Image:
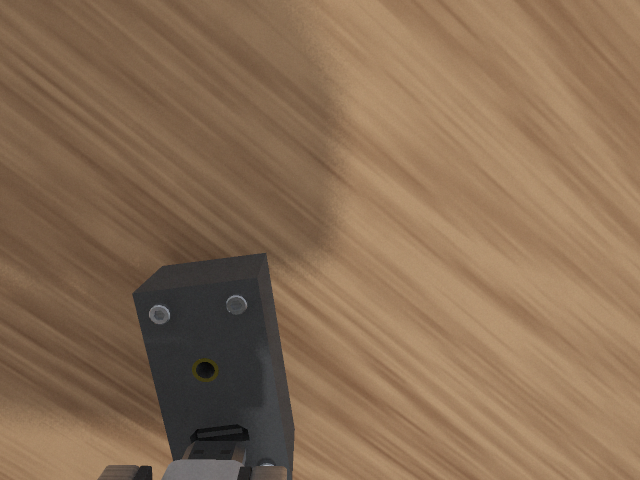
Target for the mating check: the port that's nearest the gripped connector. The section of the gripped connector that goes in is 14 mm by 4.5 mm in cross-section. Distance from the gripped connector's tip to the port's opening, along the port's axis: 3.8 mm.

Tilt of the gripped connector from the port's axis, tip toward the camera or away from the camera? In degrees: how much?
away, 3°
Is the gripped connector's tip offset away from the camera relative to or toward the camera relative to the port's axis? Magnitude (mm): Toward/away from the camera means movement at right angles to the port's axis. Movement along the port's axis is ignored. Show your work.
Tip at x=216, y=448, port at x=219, y=435
Gap along the axis ≈ 3.8 mm
Pushed straight in, it lands at x=219, y=437
Its miss has a component of 2.4 px away from the camera
Scale that way ≈ 3.49 px/mm
Offset = 2.4 / 3.49 = 0.7 mm
=> away, 0.7 mm
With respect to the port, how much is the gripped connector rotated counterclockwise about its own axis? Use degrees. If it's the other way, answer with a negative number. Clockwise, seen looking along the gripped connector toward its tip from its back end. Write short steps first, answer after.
Across its tip, its midline runs from x=187, y=448 to x=246, y=448
Matched to the port, that would run from x=187, y=452 to x=245, y=445
So it's rolled about 8° clockwise
=> -8
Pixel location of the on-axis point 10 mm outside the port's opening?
x=210, y=465
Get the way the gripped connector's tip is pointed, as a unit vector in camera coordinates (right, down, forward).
[0.00, -0.18, 0.98]
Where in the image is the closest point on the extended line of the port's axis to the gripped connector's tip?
x=215, y=445
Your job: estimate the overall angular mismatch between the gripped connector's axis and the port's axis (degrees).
4°
